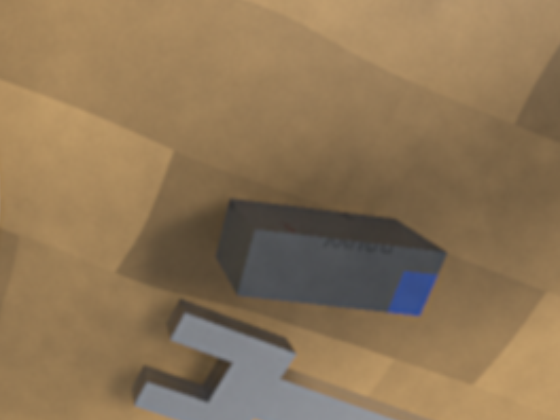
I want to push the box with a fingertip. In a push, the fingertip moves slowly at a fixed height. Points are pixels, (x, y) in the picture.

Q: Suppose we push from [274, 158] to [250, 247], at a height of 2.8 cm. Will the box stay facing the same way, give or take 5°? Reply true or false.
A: false
